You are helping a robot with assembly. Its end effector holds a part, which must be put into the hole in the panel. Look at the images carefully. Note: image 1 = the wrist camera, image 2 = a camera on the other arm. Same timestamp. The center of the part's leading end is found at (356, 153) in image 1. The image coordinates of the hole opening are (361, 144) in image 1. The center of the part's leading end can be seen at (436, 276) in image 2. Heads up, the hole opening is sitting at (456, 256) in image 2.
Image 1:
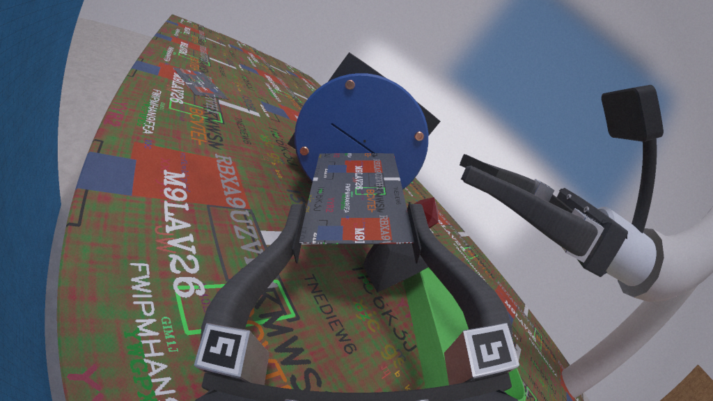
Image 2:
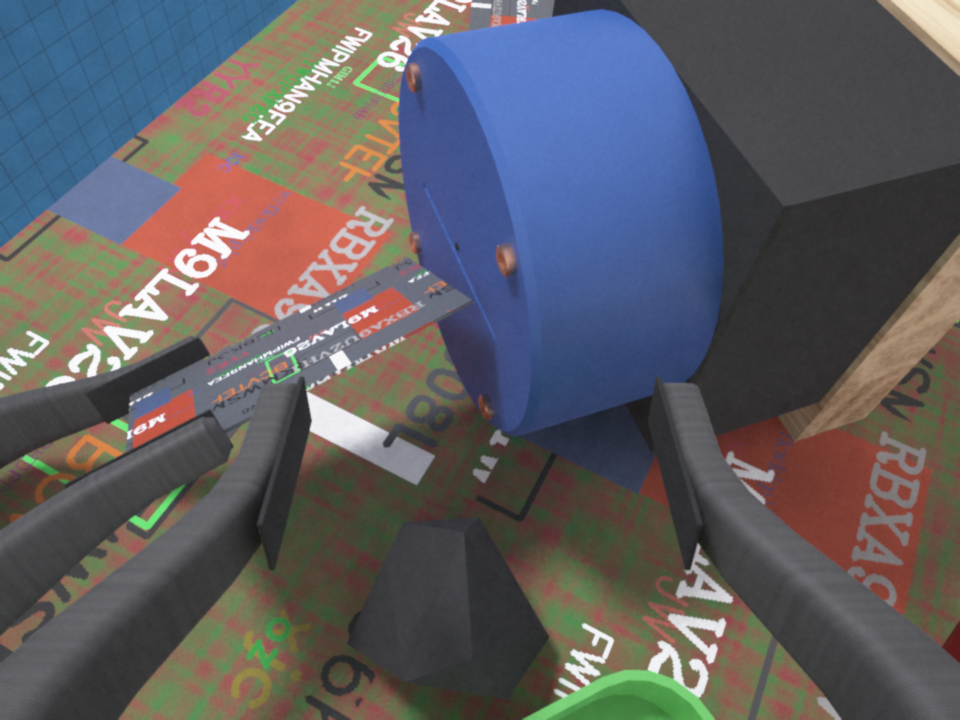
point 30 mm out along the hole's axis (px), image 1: (360, 156)
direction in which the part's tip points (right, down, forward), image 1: [0.00, -0.62, 0.79]
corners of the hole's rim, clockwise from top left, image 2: (424, 185), (493, 332), (493, 336), (424, 189)
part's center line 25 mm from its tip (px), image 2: (352, 320)
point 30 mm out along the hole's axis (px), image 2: (344, 283)
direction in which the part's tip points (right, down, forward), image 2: [0.86, -0.47, 0.20]
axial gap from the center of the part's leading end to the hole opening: 5.5 mm
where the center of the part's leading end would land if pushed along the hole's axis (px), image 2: (456, 272)
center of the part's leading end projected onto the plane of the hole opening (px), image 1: (357, 151)
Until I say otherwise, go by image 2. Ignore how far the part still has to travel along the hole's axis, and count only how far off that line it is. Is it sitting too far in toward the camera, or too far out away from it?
Too far out away from it
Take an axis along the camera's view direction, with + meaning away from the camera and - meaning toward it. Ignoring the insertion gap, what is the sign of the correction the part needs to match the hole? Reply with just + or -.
-
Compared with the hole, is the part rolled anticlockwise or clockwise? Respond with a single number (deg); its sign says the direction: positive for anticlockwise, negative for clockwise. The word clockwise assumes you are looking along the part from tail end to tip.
35
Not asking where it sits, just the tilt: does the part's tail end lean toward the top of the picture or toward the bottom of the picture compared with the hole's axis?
down
